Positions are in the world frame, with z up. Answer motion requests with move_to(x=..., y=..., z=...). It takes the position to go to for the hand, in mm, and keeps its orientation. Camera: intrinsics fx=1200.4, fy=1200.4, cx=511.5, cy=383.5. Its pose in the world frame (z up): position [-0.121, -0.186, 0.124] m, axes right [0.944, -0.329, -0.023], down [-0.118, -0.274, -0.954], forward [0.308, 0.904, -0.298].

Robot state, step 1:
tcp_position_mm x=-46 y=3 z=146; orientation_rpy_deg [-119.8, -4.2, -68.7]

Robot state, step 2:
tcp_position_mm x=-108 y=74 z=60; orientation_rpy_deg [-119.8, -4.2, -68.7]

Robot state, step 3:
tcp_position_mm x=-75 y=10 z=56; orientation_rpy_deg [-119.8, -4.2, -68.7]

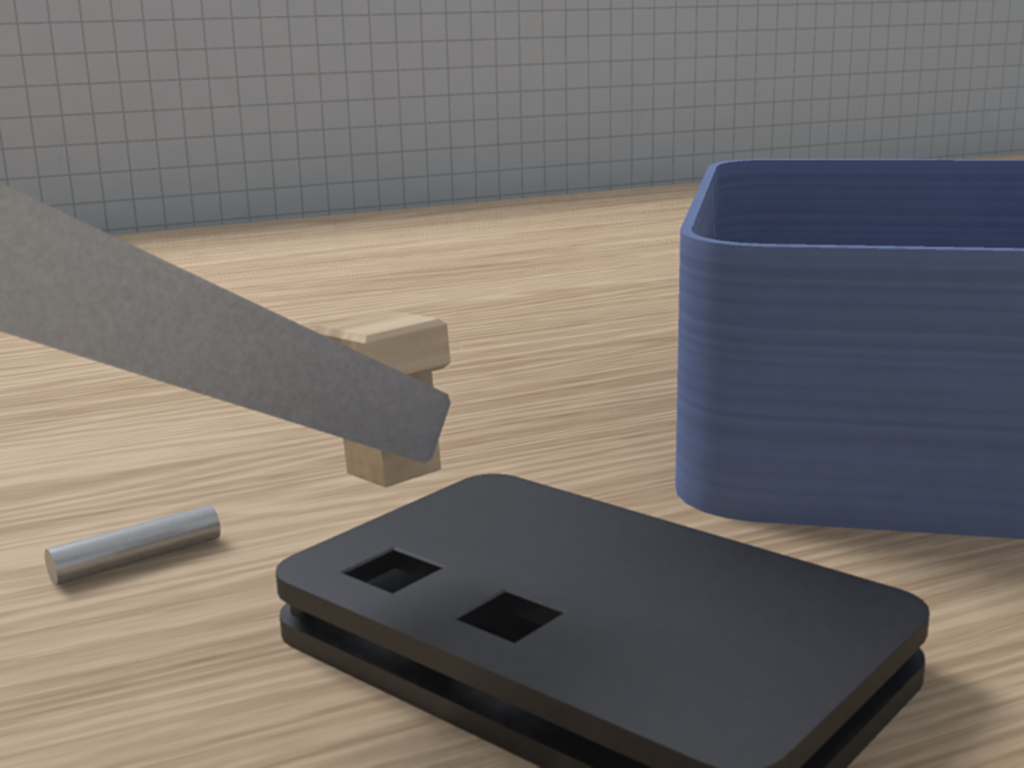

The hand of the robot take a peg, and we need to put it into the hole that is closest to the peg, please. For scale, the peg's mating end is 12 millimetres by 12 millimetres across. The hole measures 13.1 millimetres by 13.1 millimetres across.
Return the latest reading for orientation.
[-119.8, -4.2, -68.7]

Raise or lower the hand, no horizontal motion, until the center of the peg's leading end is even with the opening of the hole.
move_to(x=-75, y=10, z=37)

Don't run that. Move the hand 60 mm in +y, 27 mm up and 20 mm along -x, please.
move_to(x=-95, y=70, z=83)
